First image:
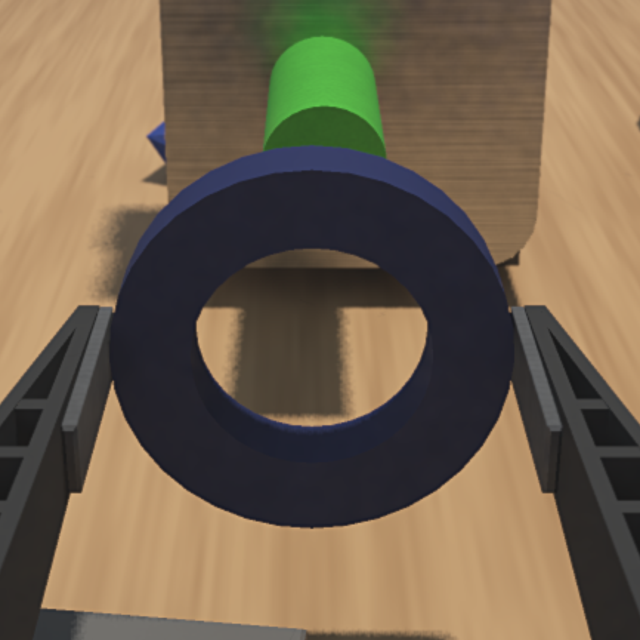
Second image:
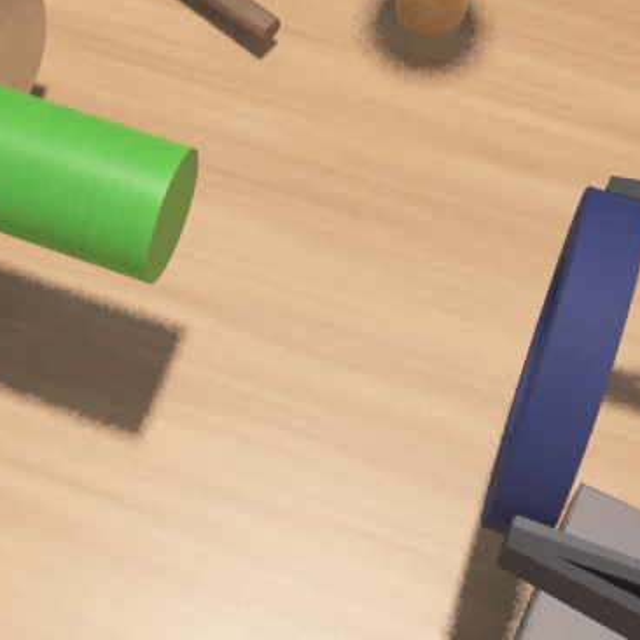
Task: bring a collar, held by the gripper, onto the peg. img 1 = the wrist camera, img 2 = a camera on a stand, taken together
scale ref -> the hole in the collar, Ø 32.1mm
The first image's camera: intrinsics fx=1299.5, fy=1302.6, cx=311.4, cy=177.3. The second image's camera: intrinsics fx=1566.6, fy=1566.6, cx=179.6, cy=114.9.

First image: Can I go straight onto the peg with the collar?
Yes. It's lined up and straight, so push it straight on.
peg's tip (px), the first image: (324, 165)
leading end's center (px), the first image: (311, 326)
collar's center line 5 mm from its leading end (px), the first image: (311, 343)
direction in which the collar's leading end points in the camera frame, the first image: [0.00, -0.36, 0.93]
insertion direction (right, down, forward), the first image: [0.00, -0.36, 0.93]
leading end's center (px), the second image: (533, 354)
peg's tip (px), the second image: (173, 216)
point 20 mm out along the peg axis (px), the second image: (292, 255)
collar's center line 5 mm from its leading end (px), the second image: (566, 365)
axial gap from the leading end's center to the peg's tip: 59 mm
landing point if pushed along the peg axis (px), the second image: (168, 231)
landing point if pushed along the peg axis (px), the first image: (311, 171)
